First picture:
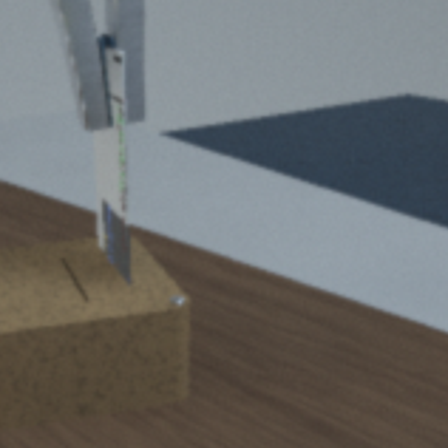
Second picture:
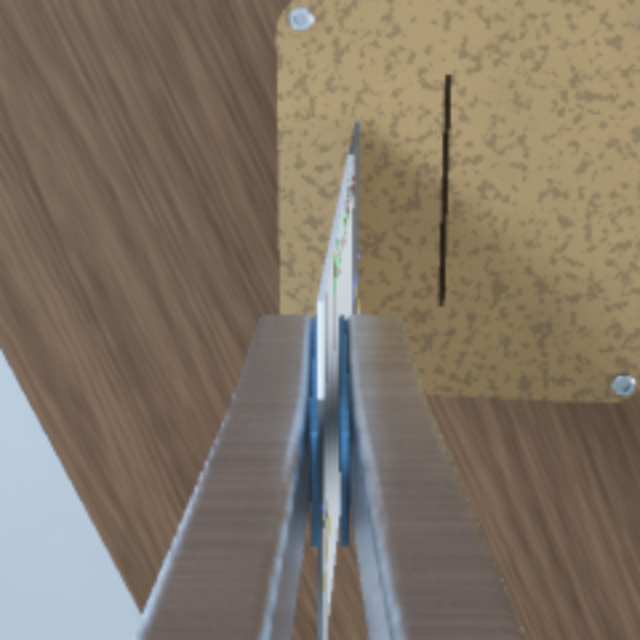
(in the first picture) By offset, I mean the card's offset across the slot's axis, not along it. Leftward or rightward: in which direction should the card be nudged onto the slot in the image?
Leftward
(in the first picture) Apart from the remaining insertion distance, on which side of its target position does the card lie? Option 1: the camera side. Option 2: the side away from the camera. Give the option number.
2
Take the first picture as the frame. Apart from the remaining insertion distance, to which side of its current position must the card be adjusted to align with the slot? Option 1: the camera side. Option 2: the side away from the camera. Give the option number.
1
